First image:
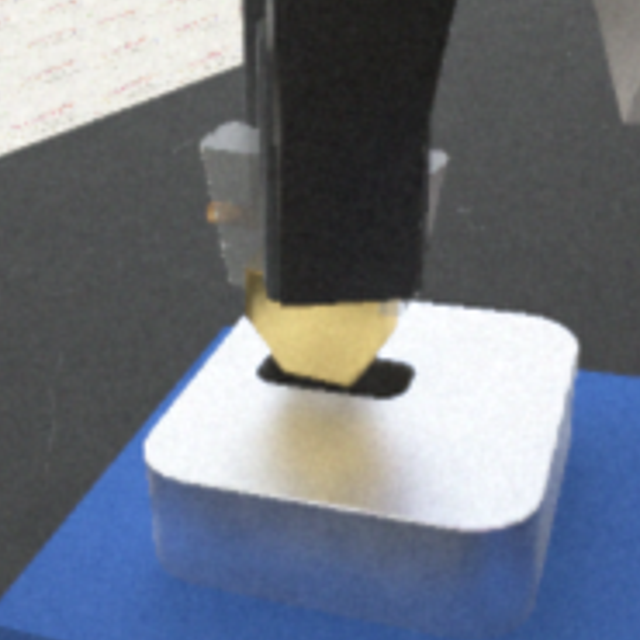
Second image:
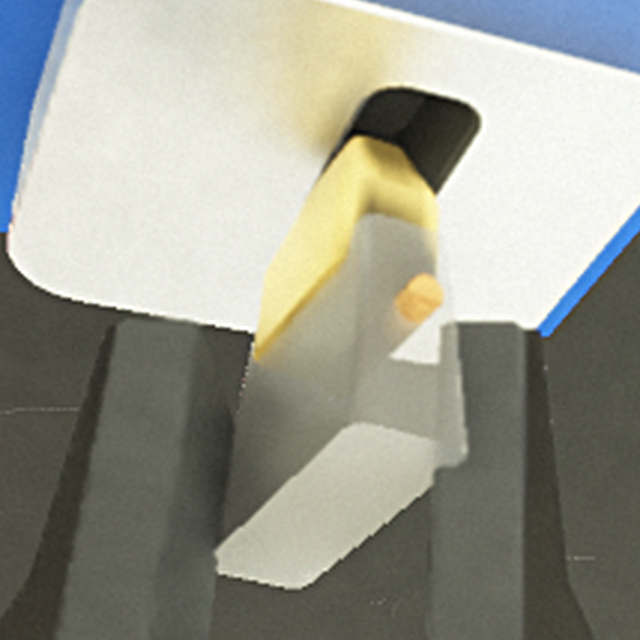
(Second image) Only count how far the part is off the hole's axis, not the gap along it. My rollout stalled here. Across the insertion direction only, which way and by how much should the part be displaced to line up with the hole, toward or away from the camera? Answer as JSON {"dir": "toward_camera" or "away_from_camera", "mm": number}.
{"dir": "away_from_camera", "mm": 2}
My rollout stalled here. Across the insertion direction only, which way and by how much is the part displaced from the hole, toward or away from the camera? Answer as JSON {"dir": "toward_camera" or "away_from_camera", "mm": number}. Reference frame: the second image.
{"dir": "toward_camera", "mm": 2}
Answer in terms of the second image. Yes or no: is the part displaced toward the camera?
Yes
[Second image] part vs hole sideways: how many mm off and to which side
3 mm, left
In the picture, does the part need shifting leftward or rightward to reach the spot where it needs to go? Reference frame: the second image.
It needs shifting rightward.
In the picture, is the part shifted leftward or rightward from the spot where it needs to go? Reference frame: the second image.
It's shifted leftward.
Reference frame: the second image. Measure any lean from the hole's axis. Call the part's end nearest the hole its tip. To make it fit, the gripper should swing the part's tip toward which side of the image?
Left
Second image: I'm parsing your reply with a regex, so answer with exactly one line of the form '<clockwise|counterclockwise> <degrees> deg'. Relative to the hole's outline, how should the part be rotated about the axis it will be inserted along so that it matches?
counterclockwise 5.7 deg
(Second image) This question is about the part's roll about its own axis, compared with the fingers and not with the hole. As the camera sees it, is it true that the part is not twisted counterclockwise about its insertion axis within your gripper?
Yes
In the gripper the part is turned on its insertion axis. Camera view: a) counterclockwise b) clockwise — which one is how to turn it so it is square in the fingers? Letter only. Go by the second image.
a
